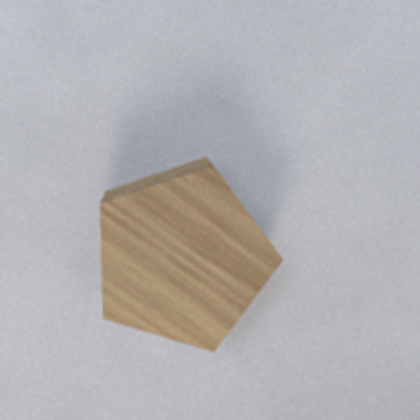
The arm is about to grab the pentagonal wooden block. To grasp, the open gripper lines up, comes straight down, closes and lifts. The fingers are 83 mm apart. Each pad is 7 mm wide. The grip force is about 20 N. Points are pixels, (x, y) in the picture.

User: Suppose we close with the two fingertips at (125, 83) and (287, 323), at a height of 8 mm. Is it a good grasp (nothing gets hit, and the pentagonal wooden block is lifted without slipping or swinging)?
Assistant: Yes.
